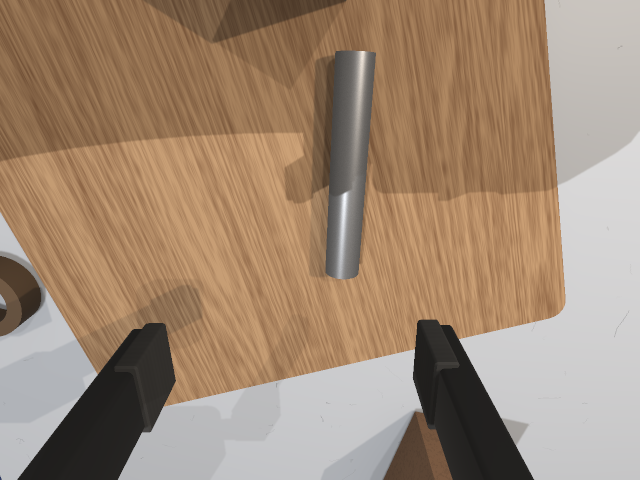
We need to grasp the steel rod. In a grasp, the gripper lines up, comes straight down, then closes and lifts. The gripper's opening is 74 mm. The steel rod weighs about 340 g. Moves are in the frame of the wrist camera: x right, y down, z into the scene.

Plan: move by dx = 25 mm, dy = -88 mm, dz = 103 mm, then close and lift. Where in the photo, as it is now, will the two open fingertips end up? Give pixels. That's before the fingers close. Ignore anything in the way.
(283, 144) and (415, 142)

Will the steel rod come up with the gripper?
Yes

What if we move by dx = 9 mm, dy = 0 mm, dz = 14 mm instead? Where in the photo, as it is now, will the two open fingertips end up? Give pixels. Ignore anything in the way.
(212, 340) and (430, 337)

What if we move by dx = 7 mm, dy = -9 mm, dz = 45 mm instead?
(229, 300) and (406, 298)

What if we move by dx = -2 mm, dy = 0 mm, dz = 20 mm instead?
(186, 337) and (395, 334)

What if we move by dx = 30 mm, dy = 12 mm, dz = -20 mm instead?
(258, 422) and (549, 419)

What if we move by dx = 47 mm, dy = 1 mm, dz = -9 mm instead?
(327, 365) and (589, 361)

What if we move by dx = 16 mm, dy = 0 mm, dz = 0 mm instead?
(224, 353) and (468, 350)

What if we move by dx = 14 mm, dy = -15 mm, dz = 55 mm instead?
(248, 284) and (415, 282)
